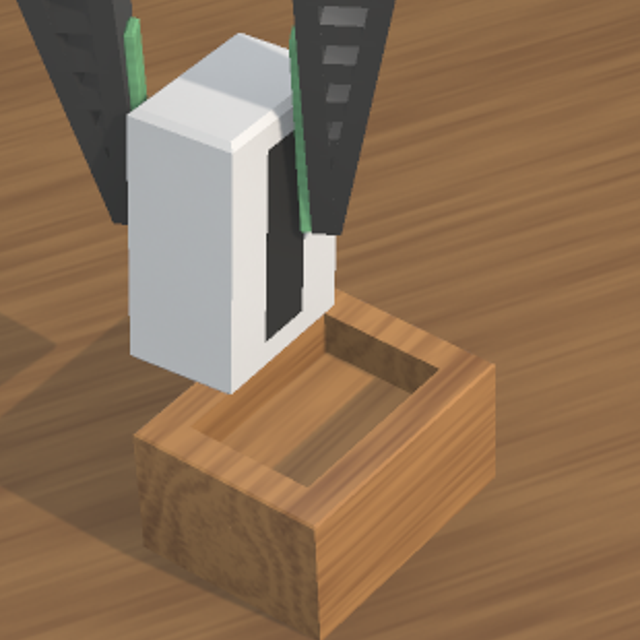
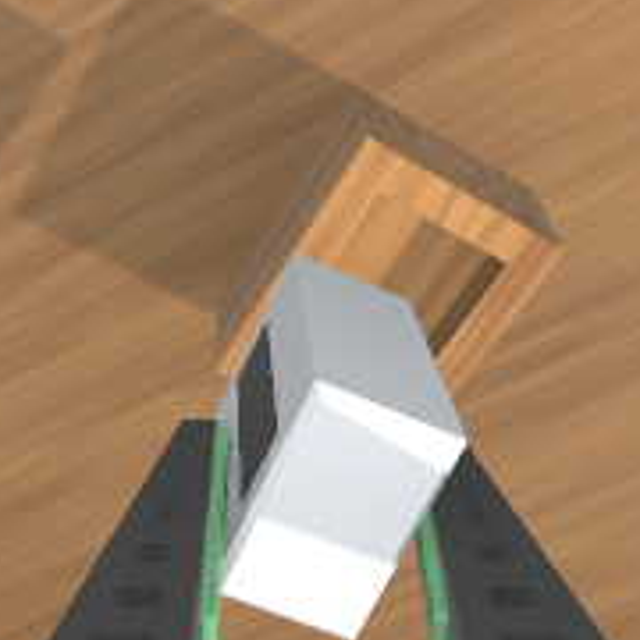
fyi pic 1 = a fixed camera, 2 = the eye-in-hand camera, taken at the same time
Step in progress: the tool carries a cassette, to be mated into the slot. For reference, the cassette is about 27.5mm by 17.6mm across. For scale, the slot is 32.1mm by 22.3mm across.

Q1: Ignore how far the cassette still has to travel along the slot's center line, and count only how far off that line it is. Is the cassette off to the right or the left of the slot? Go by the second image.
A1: It's off to the left.
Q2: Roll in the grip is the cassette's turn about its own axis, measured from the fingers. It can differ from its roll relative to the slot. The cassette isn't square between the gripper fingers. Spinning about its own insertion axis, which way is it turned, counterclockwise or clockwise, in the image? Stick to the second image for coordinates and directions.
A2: clockwise
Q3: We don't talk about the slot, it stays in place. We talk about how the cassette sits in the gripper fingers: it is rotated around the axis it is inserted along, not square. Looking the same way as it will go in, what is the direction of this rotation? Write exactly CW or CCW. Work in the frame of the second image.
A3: CW
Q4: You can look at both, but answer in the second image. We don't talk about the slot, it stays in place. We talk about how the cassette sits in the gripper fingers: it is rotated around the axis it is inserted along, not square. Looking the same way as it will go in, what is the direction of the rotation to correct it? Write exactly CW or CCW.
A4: CCW
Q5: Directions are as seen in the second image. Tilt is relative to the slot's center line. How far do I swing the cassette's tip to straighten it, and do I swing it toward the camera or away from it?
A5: 5.9°, toward the camera
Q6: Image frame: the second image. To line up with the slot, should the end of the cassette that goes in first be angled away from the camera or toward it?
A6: toward
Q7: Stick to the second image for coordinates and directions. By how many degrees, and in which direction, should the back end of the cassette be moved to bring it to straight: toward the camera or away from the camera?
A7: 5.9°, away from the camera
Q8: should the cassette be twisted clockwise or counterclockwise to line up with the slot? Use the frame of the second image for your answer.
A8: clockwise
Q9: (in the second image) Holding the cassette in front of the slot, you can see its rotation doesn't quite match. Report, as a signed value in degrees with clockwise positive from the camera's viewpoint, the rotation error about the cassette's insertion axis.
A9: -5.7 degrees
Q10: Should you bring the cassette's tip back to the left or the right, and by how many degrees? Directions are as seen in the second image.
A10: The right, 3.2°
